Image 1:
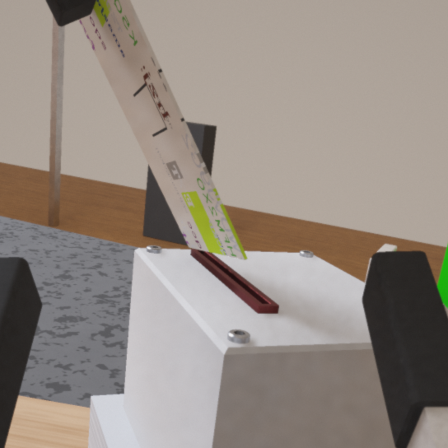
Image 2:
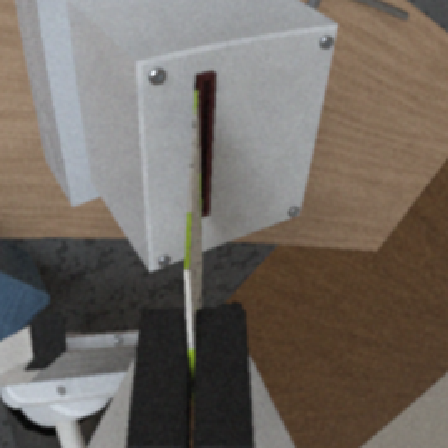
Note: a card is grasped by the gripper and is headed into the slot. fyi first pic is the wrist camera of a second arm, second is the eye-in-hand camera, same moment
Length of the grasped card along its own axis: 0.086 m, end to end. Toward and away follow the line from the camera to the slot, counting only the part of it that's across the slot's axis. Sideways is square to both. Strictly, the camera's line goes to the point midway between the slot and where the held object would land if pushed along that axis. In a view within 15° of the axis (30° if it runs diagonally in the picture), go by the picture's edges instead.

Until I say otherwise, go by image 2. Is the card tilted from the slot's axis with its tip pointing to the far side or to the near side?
Far side

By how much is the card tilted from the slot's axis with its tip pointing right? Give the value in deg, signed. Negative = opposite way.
18

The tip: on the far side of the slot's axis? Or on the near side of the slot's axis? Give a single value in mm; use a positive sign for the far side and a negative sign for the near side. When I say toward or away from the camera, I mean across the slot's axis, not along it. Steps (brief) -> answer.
Image 2: tip at [198, 169], slot at [204, 153]
Image 1: tip at [214, 252], slot at [229, 273]
Let g be the gap along the axis, d the offset away from image 2's camera, and s the offset to the right in image 2
s ≈ -5.0 mm
In image 2 it looks 2.6 mm out along the axis: 0.72 g + 0.69 d + 0.01 s = 2.6
In image 1 it looks 5.5 mm out along the axis: 0.96 g - 0.15 d + 0.22 s = 5.5
Solving: g = 6.4 mm, d = -2.9 mm
=> -2.9

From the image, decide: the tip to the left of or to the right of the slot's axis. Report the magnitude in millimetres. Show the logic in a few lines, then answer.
Tip at [198, 169], slot at [204, 153]
Gap along the axis ≈ 6.4 mm
Pushed straight in, it lands at [189, 159]
Its miss has a component of 15.3 px left
Scale that way ≈ 3.09 px/mm
Offset = 15.3 / 3.09 = 5.0 mm
=> Left, 5.0 mm

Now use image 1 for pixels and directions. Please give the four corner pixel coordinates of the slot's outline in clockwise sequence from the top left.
[197, 250], [203, 250], [270, 303], [262, 303]

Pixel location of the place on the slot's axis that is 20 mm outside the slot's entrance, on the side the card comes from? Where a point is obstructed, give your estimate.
[237, 208]

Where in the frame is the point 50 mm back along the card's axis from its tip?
[137, 90]

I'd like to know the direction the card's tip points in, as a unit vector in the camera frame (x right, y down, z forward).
[0.42, 0.86, 0.30]

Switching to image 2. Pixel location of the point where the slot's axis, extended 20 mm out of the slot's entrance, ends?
[237, 188]

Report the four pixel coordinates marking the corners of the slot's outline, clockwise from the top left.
[204, 81], [211, 79], [205, 213], [199, 215]

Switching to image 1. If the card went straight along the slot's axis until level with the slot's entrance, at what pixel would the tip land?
[212, 273]

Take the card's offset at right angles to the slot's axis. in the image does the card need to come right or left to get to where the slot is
right

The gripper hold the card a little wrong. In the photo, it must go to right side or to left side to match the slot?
Right side
